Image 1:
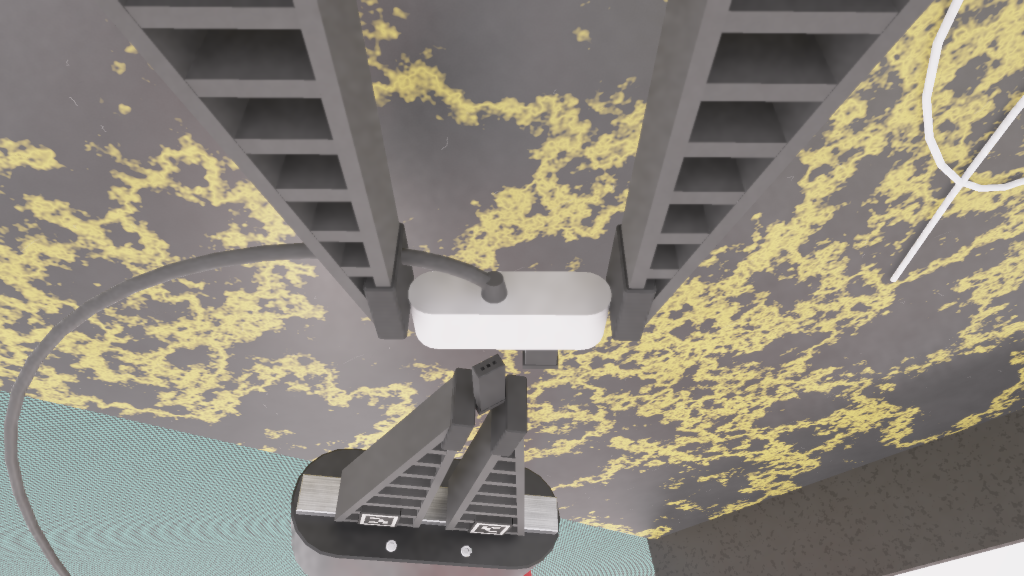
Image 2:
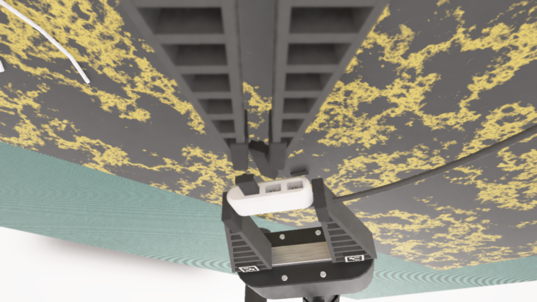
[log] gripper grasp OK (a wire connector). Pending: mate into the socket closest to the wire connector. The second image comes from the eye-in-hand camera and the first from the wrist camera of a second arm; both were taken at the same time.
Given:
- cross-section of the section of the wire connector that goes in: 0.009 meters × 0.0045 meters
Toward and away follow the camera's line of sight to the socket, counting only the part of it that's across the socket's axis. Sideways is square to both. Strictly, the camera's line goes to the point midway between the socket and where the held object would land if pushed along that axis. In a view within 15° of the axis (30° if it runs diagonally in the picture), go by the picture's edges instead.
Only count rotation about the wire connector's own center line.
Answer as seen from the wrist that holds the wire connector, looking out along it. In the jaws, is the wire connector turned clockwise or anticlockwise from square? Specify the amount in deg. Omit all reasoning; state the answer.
Clockwise, 31°

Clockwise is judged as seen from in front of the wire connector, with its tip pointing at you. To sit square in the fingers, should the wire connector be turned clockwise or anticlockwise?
Clockwise
